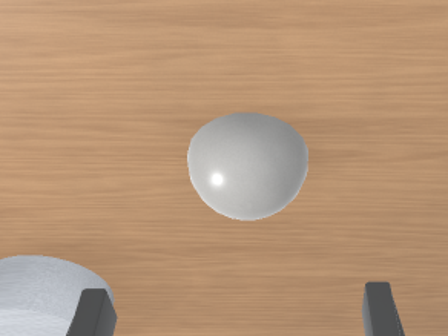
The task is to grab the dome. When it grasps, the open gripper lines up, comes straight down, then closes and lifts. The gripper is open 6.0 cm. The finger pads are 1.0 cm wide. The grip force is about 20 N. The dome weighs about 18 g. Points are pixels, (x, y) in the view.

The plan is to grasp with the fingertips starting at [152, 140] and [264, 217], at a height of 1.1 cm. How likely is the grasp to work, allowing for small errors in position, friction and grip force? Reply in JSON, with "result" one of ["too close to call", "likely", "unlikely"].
{"result": "too close to call"}
